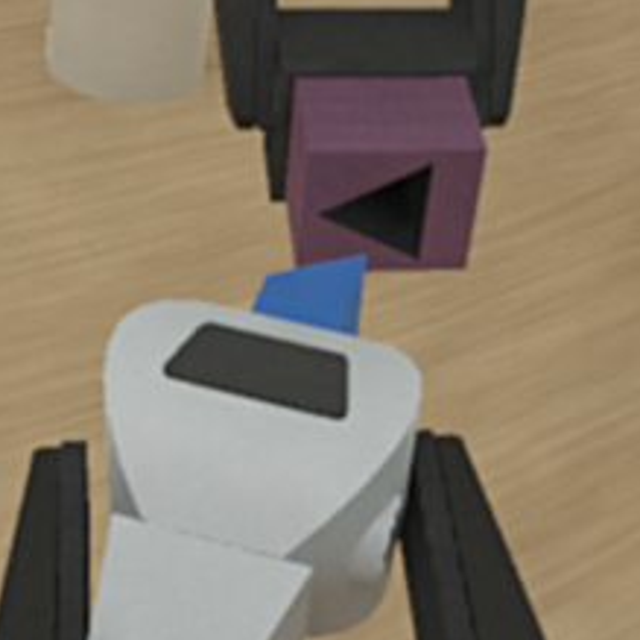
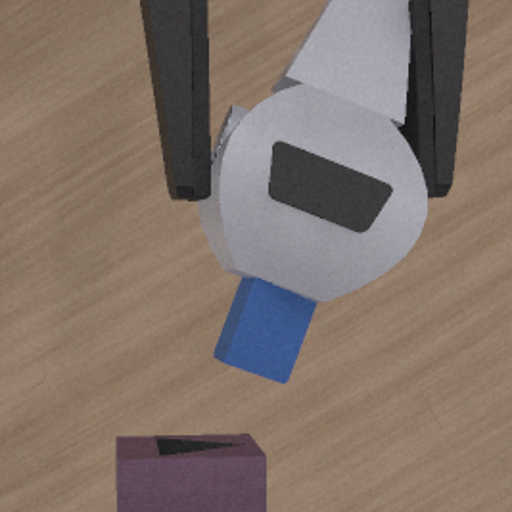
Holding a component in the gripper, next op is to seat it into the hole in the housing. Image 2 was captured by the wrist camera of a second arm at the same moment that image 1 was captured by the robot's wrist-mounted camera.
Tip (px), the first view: [331, 287]
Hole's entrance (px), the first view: [389, 213]
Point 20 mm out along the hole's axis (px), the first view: [419, 356]
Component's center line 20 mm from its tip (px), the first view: [269, 439]
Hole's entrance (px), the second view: [187, 445]
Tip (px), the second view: [240, 368]
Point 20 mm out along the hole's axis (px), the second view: [186, 287]
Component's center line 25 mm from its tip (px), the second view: [308, 184]
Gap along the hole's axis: 1.0 cm
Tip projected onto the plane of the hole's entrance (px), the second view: [240, 443]
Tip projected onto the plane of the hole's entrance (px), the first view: [320, 221]
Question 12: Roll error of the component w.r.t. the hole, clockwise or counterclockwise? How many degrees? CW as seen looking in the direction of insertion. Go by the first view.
1.3 degrees counterclockwise
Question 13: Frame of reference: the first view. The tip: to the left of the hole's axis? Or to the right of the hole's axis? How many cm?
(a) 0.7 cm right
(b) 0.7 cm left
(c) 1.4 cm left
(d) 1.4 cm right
b
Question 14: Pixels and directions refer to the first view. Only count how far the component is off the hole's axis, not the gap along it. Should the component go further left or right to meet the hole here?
right
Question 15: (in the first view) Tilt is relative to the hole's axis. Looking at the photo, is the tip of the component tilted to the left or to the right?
To the right.
